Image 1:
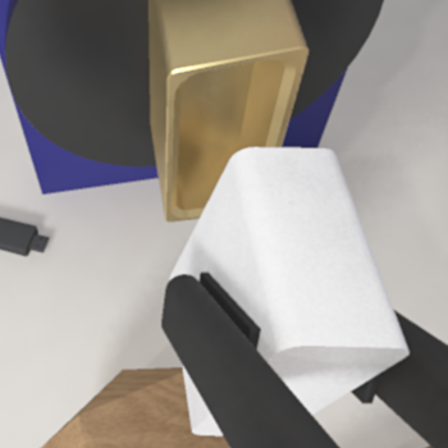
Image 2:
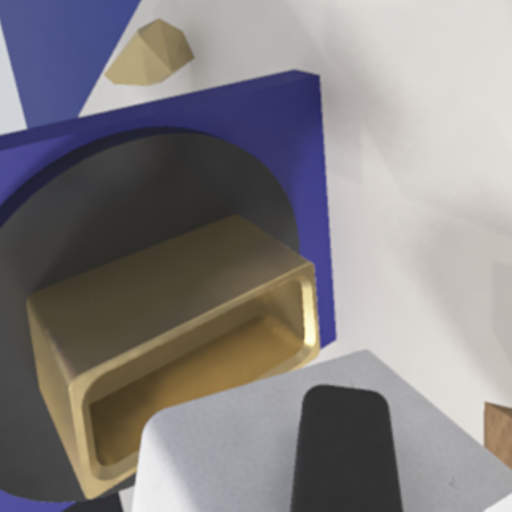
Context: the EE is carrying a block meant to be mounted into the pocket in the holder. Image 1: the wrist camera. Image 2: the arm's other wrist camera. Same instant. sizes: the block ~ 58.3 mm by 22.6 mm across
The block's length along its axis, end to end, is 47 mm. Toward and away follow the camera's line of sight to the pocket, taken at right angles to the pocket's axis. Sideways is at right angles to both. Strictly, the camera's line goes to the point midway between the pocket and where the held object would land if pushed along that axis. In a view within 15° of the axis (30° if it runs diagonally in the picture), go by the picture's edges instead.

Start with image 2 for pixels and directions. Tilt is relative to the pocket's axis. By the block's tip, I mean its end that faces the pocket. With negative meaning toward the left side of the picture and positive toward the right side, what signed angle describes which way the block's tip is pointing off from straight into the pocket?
+3°
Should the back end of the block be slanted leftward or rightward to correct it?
It should be slanted rightward.
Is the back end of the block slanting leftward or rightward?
It slants leftward.
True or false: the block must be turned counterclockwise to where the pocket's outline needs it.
True
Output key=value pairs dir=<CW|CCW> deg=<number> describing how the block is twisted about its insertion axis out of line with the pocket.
dir=CW deg=14
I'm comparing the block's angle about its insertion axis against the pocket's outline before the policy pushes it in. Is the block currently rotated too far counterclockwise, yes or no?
No.
